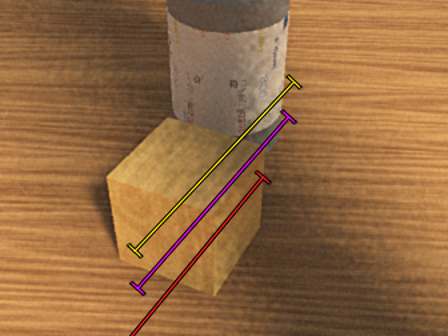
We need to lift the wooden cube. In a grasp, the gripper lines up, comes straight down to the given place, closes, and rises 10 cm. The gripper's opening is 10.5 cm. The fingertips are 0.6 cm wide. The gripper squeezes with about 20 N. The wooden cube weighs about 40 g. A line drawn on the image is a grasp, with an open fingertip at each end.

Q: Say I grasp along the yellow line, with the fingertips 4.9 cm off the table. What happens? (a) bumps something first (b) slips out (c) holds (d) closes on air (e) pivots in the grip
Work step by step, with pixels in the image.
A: Open fingertips: (135, 250) and (294, 81)
Way in: clear.
Between the pads: nothing. They close 0.8 cm short of it.
Answer: d
